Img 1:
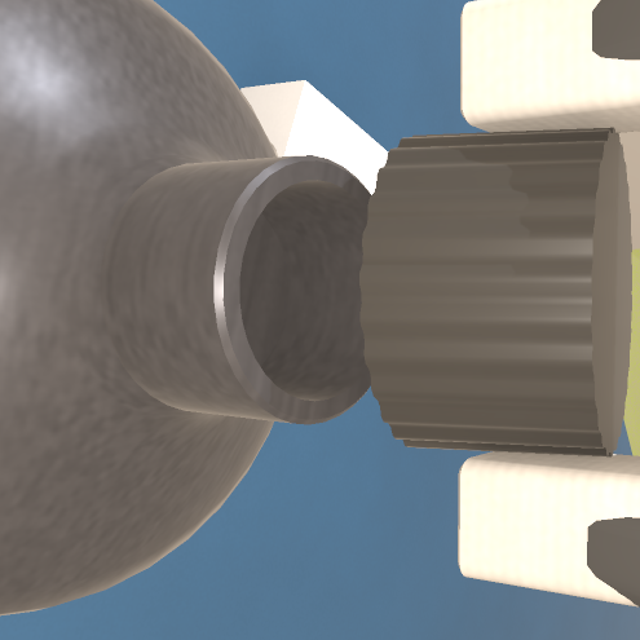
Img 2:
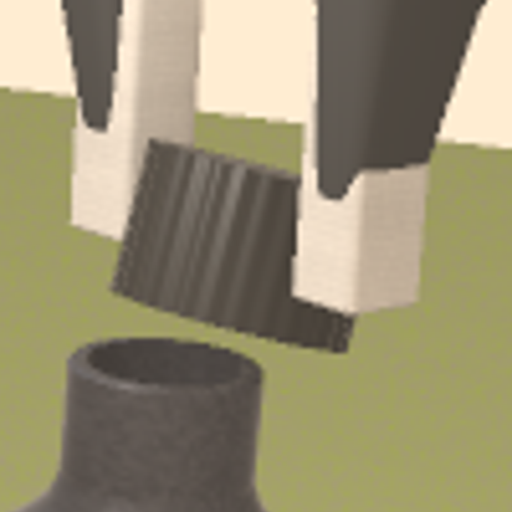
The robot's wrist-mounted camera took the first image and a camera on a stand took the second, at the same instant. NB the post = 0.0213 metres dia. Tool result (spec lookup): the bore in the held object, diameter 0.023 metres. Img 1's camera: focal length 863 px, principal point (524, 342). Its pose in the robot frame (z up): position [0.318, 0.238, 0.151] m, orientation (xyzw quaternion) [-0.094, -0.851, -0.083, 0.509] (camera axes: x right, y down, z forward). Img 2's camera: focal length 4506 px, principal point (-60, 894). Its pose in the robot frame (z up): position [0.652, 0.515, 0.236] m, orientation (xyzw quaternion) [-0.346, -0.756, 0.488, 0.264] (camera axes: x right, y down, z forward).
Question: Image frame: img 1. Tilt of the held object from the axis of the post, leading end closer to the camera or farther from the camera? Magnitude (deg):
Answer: 15° closer

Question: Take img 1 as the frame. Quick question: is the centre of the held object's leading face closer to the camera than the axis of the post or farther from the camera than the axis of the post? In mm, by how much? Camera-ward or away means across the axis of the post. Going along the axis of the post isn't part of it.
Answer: 9 mm farther

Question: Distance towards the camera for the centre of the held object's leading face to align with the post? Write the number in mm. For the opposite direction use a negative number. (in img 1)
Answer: +9
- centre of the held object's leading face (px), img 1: (422, 293)
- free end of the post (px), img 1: (322, 291)
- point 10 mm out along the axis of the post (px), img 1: (427, 293)
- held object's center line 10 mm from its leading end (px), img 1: (535, 293)
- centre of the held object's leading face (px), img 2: (228, 321)
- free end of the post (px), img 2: (166, 363)
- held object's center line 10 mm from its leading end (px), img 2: (252, 230)
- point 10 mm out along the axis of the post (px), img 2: (173, 272)
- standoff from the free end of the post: 4 mm
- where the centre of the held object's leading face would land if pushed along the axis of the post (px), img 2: (225, 353)
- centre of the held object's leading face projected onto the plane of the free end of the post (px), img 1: (389, 292)
